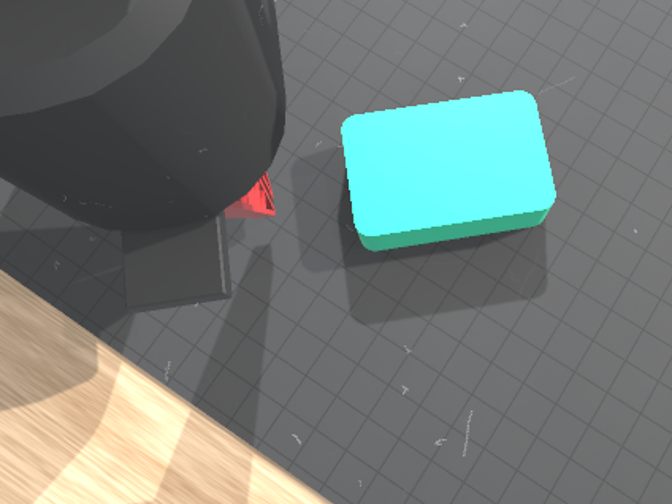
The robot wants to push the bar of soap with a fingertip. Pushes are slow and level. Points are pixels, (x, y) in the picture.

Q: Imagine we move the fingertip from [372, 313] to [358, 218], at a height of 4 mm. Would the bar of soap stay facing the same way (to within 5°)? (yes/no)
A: no
